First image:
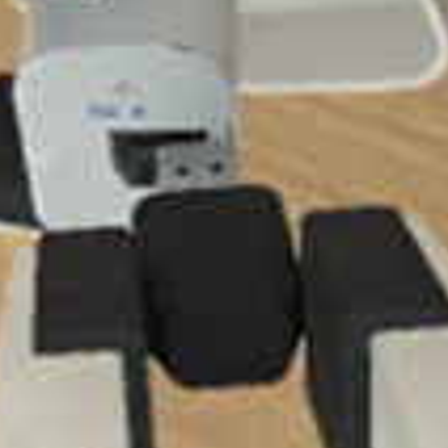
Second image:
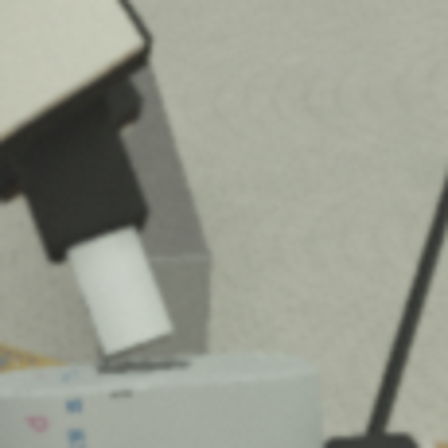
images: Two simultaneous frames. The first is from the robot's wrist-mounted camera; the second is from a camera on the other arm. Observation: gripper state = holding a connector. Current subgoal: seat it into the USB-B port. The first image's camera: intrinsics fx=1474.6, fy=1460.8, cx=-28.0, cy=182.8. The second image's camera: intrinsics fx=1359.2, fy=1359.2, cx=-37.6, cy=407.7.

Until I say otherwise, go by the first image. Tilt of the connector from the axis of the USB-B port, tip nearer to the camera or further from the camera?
Further

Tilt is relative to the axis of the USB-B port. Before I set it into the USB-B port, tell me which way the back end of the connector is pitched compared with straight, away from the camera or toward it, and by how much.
Toward the camera by 17°

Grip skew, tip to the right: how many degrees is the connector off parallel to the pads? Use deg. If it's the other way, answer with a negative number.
0

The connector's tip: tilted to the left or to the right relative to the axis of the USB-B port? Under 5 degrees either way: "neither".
Left

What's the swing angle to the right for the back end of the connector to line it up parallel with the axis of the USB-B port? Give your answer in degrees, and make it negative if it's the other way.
-7

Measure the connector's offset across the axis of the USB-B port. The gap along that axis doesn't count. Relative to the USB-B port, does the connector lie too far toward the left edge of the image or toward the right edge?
It lies too far toward the right edge.

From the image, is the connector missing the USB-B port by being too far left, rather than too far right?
No
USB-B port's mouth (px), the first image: (159, 159)
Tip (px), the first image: (196, 171)
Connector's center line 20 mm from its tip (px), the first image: (215, 279)
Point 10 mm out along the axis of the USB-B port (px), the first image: (153, 230)
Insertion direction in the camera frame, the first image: [0.14, -0.75, 0.65]
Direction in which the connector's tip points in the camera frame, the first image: [0.04, -0.52, 0.85]
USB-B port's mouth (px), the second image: (142, 366)
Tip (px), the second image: (139, 347)
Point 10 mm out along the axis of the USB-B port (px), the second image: (136, 268)
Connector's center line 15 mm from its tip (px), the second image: (89, 215)
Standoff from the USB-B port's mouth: 0.2 cm
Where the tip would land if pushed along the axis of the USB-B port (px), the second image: (140, 362)
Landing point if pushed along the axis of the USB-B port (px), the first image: (196, 159)
